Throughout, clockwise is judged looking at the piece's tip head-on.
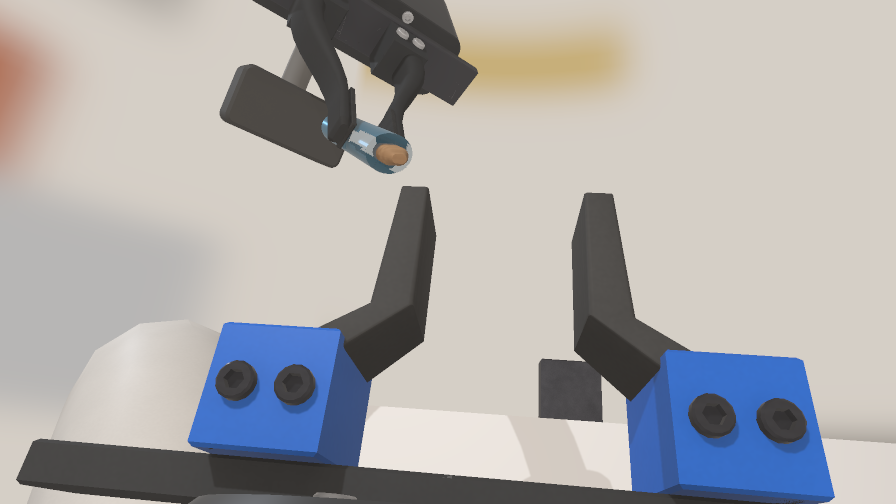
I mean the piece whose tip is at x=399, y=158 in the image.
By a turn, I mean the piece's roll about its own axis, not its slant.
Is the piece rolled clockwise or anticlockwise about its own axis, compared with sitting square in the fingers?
anticlockwise
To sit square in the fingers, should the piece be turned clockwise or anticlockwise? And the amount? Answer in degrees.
21° clockwise
